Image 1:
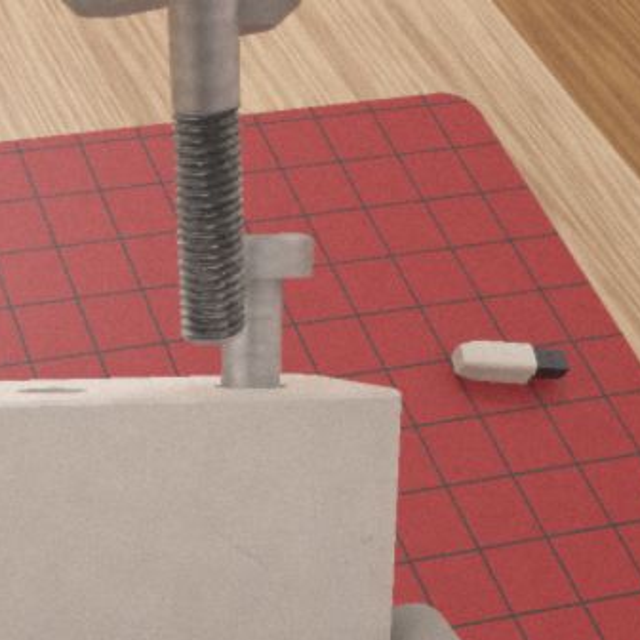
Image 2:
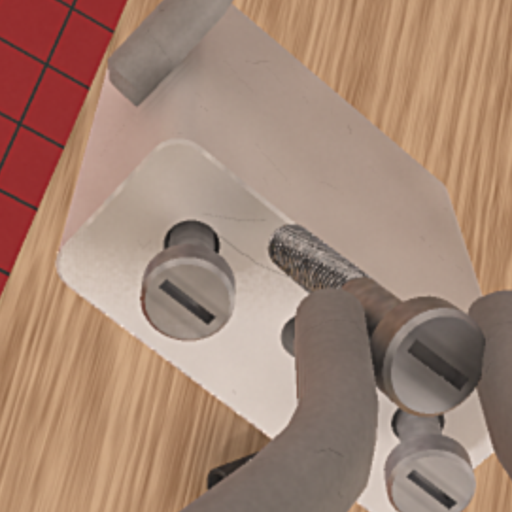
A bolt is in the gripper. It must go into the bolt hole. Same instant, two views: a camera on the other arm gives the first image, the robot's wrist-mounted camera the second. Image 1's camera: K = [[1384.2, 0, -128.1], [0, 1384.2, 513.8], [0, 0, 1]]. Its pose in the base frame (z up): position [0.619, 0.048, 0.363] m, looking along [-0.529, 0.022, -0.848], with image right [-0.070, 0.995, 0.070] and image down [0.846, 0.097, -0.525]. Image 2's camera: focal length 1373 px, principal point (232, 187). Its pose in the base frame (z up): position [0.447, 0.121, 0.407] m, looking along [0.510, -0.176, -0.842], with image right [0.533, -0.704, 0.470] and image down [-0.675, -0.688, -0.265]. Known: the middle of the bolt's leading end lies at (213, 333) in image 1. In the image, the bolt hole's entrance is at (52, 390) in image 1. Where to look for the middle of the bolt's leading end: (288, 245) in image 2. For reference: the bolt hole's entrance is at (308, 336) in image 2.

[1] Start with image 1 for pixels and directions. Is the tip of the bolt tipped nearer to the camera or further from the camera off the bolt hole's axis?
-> further
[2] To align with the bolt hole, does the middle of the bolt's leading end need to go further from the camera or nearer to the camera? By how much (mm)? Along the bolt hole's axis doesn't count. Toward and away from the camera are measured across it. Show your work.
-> Image 1: tip at (213, 333), bolt hole at (52, 390)
Image 2: tip at (288, 245), bolt hole at (308, 336)
Let g be the gap along the axis, d the offset away from image 1's camera, and s the offset to the right in image 1
s ≈ 15.4 mm
In image 1 it looks 5.3 mm out along the axis: 1.0 g + 0.08 d = 5.3
In image 2 it looks -1.4 mm across the axis (right is positive): -0.88 d - 0.48 s = -1.4
Solving: g = 5.8 mm, d = -6.8 mm
=> further, 6.8 mm
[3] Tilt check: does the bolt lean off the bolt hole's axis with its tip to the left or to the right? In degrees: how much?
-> right, 4°
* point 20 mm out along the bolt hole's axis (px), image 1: (52, 188)
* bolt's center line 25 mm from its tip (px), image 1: (204, 61)
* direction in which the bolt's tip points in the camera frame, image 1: [0.15, 0.86, 0.49]
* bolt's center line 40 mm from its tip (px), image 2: (437, 364)
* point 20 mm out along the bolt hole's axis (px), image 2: (315, 421)
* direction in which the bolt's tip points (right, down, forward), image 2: [-0.33, -0.25, 0.91]
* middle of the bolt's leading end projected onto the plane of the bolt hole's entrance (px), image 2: (287, 224)
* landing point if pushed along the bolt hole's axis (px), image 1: (211, 395)
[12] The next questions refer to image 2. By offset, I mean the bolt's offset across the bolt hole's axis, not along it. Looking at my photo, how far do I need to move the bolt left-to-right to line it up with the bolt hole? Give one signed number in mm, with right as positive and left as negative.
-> +1.5 mm
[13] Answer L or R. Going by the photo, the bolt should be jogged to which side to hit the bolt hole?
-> R
